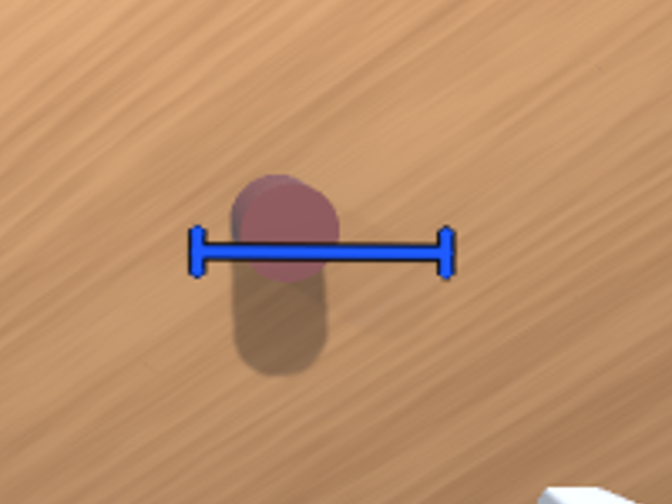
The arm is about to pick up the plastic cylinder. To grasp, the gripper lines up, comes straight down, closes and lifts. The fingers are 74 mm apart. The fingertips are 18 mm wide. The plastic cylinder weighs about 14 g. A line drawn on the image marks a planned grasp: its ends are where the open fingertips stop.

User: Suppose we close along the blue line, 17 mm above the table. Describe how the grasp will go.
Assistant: It's held firmly, and lifts cleanly.
